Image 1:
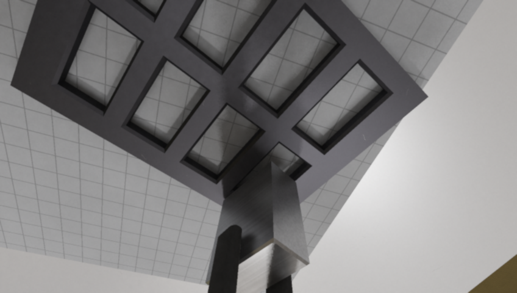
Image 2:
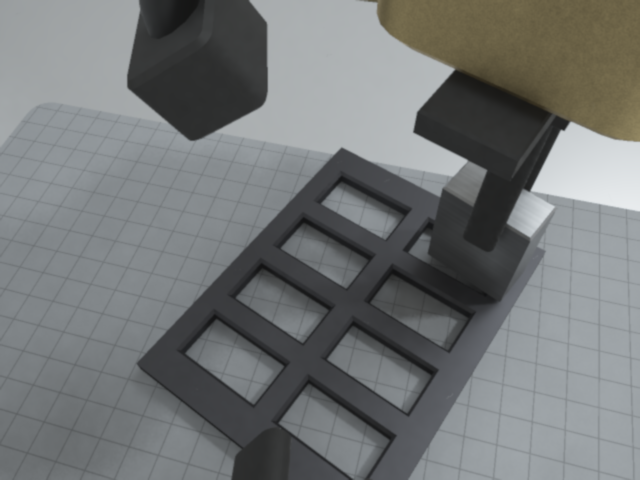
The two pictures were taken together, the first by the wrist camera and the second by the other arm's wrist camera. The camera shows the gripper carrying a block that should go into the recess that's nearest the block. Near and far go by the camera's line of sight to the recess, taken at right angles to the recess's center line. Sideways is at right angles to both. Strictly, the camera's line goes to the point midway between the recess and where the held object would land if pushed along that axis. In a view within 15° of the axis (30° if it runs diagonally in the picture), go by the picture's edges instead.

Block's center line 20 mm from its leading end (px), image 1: [257, 220]
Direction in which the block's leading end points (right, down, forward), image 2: [0.04, 0.54, 0.84]
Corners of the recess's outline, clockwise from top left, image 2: [429, 219], [505, 260], [484, 293], [406, 249]
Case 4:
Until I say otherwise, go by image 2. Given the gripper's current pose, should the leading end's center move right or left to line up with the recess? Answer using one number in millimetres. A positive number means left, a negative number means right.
8.2
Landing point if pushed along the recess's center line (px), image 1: [258, 189]
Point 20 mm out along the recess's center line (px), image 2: [464, 226]
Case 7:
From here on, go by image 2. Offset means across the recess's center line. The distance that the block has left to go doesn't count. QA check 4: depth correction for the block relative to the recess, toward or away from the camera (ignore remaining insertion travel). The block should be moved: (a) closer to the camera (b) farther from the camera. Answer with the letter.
b
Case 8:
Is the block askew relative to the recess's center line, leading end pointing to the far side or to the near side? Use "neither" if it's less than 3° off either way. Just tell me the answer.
neither
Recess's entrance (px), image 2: [455, 254]
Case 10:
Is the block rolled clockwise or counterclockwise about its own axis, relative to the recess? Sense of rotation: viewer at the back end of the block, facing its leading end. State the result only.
Clockwise
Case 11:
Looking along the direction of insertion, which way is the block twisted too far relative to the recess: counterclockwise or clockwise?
clockwise
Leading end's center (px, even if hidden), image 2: [474, 263]
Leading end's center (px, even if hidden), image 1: [258, 190]
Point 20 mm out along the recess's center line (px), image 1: [271, 208]
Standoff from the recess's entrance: 0.6 mm
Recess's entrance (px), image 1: [269, 179]
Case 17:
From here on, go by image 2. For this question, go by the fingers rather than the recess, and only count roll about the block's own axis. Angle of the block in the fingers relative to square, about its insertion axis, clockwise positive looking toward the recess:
+5°
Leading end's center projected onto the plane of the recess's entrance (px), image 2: [474, 264]
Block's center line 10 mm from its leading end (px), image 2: [479, 251]
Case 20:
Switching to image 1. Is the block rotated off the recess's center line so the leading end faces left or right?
Right
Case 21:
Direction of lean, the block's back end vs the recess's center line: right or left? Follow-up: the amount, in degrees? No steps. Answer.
Left, 2°
